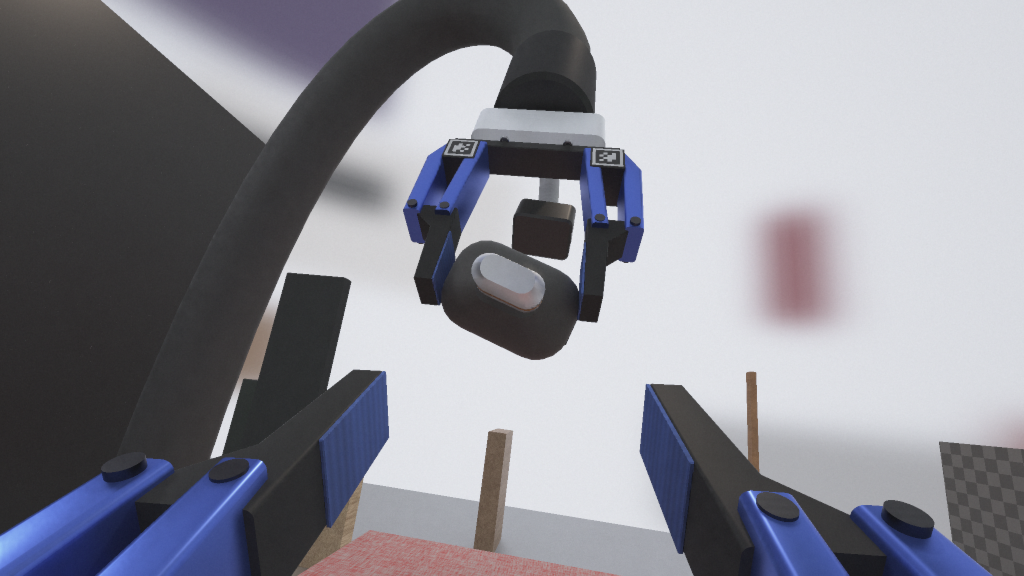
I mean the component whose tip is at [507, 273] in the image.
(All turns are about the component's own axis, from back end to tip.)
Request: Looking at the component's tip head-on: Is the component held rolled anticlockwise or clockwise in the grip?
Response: clockwise
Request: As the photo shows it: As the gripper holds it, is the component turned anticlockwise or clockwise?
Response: clockwise
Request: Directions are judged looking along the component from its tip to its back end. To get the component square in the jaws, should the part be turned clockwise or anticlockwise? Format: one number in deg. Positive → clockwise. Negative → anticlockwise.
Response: -19
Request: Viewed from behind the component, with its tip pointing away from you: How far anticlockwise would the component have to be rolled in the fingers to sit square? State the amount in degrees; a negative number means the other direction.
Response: -19
